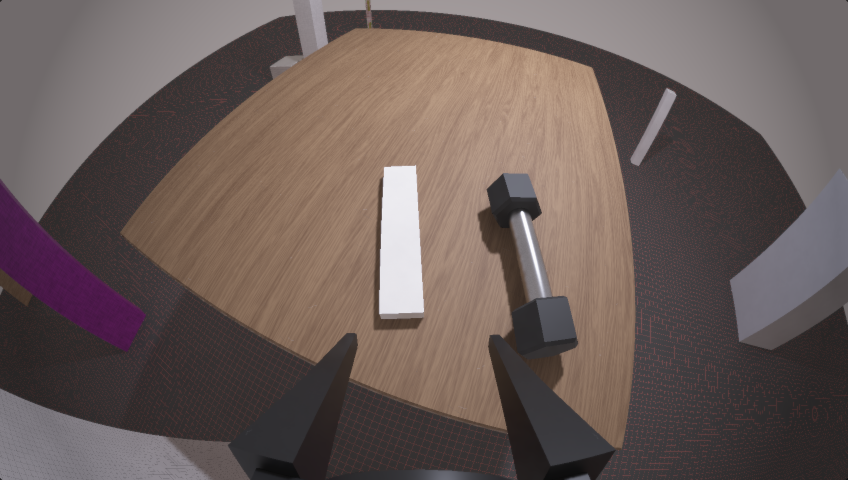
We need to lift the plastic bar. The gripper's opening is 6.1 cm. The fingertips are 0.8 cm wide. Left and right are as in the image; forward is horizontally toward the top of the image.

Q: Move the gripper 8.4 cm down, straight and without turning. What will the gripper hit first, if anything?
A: Nothing
